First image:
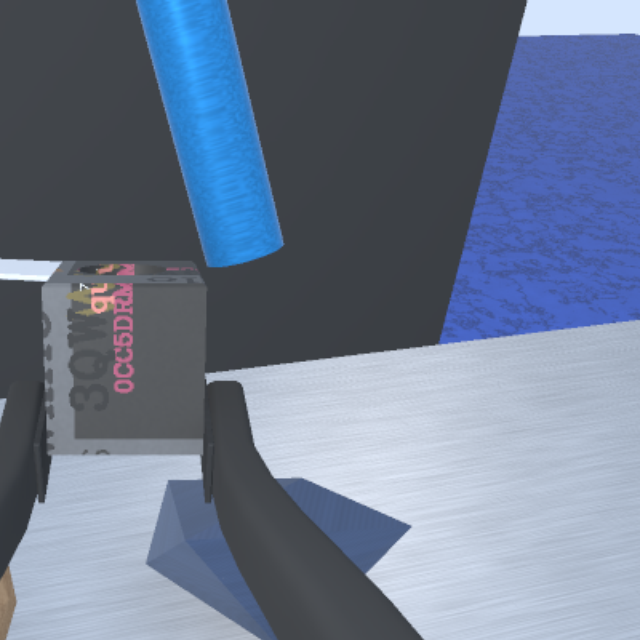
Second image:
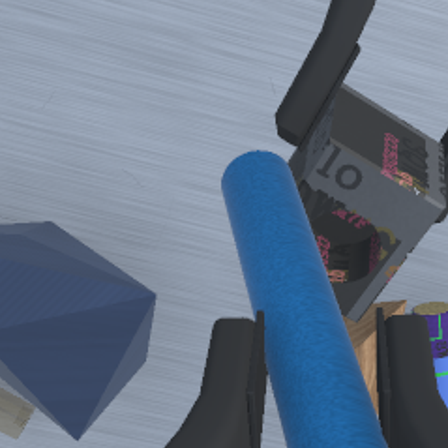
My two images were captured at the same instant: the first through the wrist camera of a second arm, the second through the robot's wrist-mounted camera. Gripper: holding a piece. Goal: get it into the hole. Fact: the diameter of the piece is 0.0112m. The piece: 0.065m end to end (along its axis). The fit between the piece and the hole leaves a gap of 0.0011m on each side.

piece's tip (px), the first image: [244, 254]
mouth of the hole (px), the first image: [122, 269]
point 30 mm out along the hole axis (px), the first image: [121, 48]
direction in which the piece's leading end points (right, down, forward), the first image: [0.28, 0.89, 0.35]
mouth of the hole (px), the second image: [341, 247]
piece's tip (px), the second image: [257, 183]
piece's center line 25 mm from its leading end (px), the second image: [286, 279]
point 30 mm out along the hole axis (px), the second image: [328, 354]
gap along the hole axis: 2.6 mm
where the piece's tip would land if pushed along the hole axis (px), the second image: [259, 175]
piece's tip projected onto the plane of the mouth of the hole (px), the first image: [244, 272]

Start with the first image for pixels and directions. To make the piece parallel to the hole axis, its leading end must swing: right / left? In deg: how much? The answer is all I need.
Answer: 16° left

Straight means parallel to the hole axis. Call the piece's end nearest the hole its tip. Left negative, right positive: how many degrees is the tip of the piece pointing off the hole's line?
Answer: 16°

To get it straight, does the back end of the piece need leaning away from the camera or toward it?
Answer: Away from the camera

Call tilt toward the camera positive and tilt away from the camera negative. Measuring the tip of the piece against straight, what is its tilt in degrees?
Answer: -4°

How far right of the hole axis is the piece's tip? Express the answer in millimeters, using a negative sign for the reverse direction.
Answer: +17.7

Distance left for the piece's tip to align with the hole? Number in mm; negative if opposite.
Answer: +17.7

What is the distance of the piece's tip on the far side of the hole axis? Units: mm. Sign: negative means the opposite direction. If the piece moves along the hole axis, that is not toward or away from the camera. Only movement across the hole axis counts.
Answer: -3.1

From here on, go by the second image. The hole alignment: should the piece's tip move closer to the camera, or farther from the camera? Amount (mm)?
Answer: 9.8 mm farther

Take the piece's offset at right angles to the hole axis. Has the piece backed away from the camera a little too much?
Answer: No

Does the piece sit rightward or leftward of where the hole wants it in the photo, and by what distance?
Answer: Leftward, 15.1 mm

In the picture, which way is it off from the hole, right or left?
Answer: left
